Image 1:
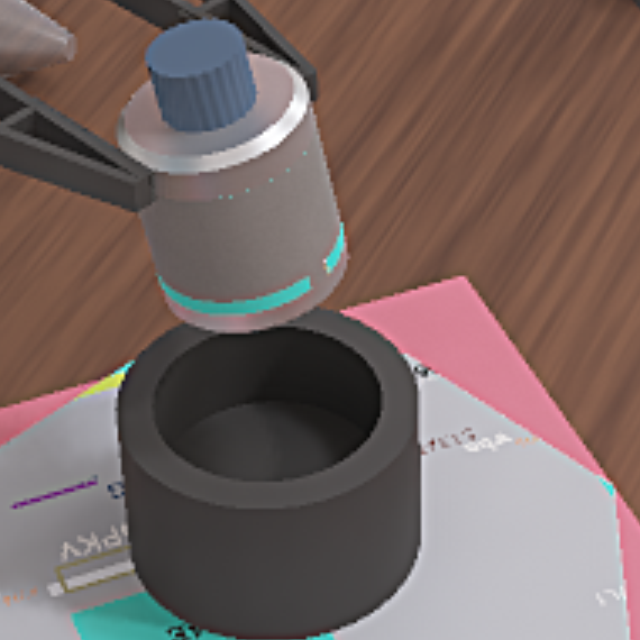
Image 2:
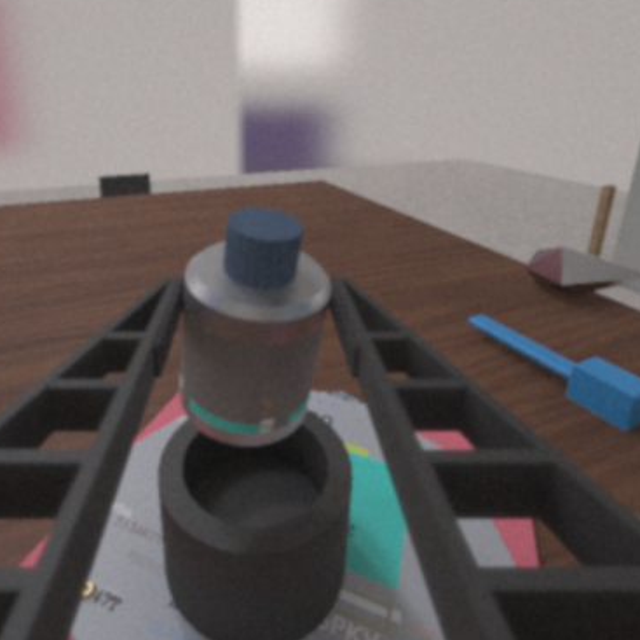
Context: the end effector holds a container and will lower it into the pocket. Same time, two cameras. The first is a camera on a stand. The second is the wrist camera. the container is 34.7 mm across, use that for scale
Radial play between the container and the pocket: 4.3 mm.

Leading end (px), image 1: [257, 277]
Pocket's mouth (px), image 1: [267, 401]
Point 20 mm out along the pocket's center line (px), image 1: [262, 320]
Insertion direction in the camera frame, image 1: [0.05, 0.80, 0.60]
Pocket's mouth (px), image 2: [255, 460]
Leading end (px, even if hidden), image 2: [243, 396]
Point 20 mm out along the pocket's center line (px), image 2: [255, 403]
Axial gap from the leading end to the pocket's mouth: 25.8 mm
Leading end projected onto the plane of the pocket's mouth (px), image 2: [244, 471]
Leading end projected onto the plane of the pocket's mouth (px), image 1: [263, 382]

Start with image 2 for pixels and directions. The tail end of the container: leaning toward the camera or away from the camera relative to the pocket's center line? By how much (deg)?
8° toward

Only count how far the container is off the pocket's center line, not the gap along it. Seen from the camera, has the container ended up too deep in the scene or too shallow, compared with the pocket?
Too shallow

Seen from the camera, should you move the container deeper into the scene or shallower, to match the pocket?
Deeper

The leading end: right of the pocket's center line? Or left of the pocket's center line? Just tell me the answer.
Left

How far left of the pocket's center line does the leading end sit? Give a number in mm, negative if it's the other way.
3.2

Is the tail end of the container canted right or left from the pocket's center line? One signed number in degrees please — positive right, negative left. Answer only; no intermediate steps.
6

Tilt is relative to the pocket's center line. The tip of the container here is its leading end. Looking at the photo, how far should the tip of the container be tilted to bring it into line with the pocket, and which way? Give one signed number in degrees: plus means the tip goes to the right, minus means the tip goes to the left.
6°

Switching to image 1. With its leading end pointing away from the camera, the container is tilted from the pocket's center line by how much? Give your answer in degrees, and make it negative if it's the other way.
-2

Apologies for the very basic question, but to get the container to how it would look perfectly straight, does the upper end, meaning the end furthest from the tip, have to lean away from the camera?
No

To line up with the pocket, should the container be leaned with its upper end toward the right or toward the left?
Its upper end should be leaned toward the right.

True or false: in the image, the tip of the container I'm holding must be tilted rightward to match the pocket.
False
